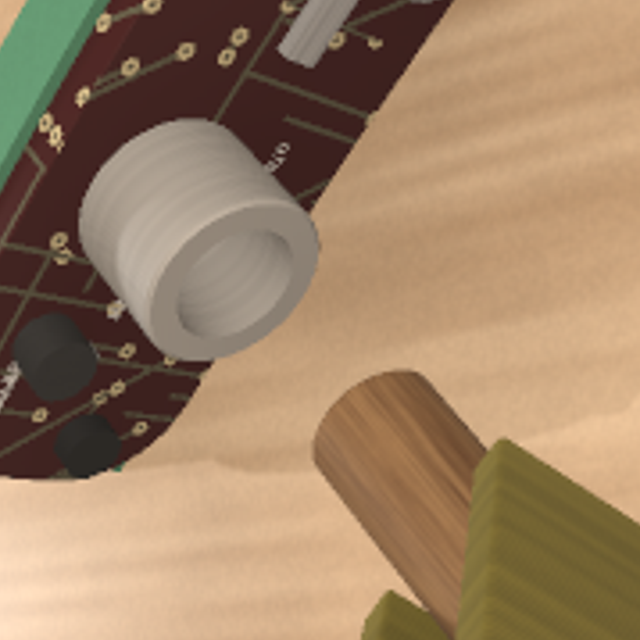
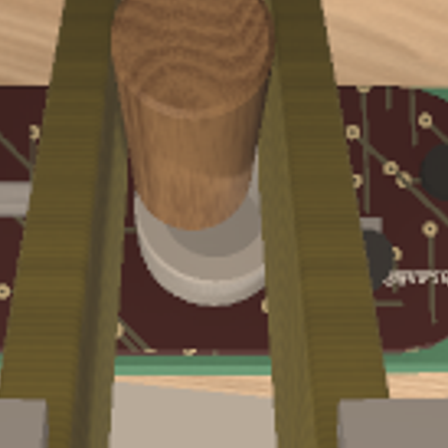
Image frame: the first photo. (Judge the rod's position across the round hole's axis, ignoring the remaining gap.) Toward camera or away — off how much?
3 mm toward the camera.

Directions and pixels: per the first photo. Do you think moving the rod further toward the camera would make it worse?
Yes

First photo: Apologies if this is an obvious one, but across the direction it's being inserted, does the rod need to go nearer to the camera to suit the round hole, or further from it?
further
